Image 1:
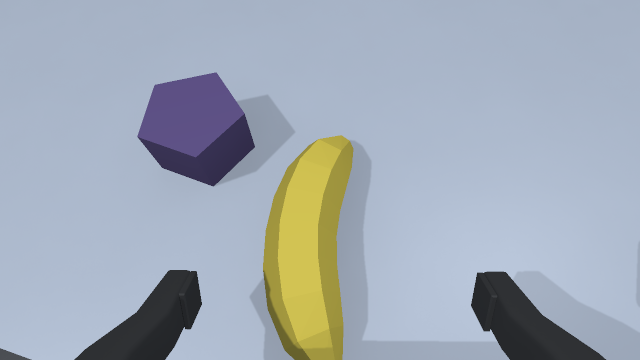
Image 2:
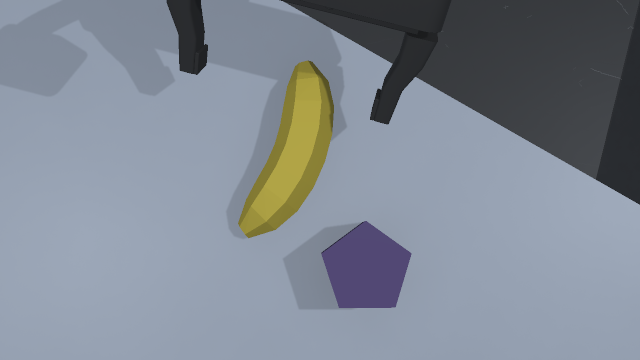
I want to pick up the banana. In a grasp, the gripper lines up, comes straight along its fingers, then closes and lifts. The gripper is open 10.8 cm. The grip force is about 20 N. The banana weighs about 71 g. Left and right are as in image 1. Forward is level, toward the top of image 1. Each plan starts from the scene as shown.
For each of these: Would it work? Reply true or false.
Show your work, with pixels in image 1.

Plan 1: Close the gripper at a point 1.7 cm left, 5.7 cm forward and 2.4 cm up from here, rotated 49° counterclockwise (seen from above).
Open fingertips: (191, 229) and (374, 59)
Their height above the table: 6.3 cm
Way in: clear.
Between the pads: nothing. They close 3.4 cm to the side of it.
Answer: false

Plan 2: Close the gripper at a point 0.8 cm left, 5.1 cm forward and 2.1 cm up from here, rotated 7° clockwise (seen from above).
Open fingertips: (186, 135) and (448, 164)
Their height above the table: 6.0 cm
Way in: clear.
Between the pads: nothing. They close 3.1 cm to the side of it.
Answer: false
